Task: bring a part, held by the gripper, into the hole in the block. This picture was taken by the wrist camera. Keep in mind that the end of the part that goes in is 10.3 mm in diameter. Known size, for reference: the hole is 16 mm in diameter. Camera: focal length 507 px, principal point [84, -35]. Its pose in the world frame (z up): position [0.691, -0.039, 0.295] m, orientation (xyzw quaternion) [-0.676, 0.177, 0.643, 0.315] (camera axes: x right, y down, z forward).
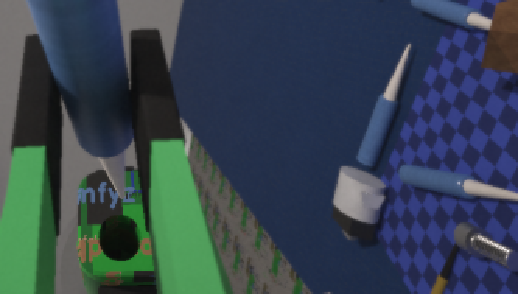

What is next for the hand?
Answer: Swing the part's tail end 5 degrees right, pivoting on its leading end. Shift the part 6 mm down in the image. Then push it straight in.

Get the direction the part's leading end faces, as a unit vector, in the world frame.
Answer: [-0.97, 0.02, -0.25]

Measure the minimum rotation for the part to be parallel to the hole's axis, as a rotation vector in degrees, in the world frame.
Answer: [0, 5, 1]

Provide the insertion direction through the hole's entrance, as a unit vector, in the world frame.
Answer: [-0.99, 0.00, -0.15]

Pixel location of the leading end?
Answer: [122, 195]

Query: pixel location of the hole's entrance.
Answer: [119, 237]

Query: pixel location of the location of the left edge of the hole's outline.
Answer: [98, 237]

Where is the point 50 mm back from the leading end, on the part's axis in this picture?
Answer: [107, 135]

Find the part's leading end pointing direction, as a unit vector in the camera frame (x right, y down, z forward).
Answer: [0.14, 0.66, 0.74]

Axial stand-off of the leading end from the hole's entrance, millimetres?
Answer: Hard to tell from nearly end-on: probably 11 to 34 mm. A look from the side would settle it.

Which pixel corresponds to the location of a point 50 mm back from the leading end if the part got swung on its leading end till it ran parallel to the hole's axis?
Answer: [124, 134]

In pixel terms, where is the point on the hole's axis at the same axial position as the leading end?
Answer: [120, 215]

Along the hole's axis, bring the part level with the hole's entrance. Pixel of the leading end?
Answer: [121, 218]
